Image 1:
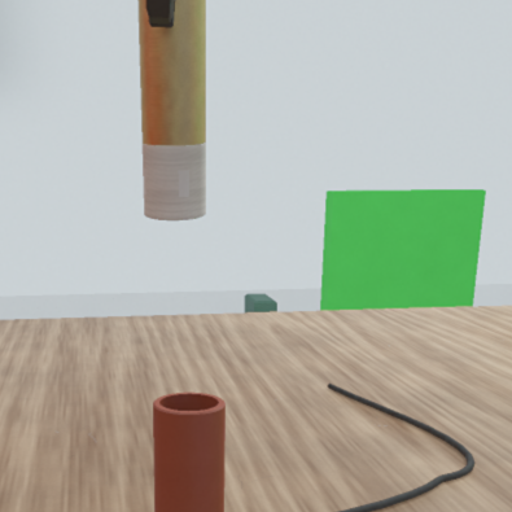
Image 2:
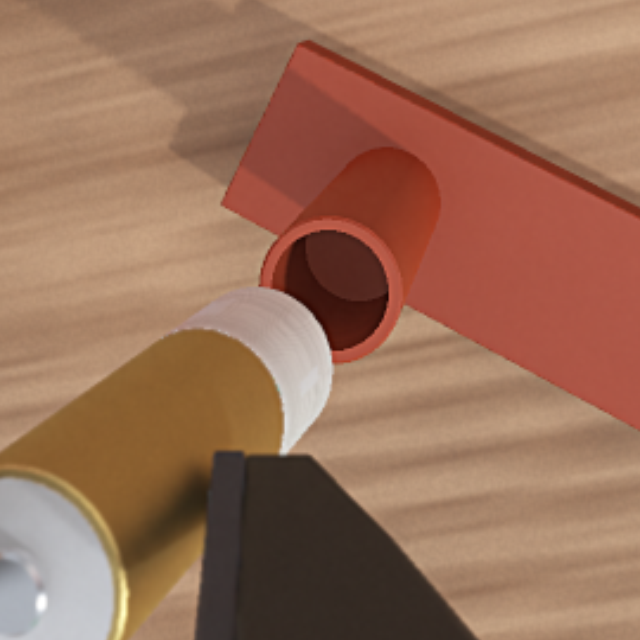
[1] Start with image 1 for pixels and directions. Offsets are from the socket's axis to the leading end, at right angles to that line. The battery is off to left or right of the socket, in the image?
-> Left
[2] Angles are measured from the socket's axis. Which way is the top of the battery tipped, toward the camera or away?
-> toward
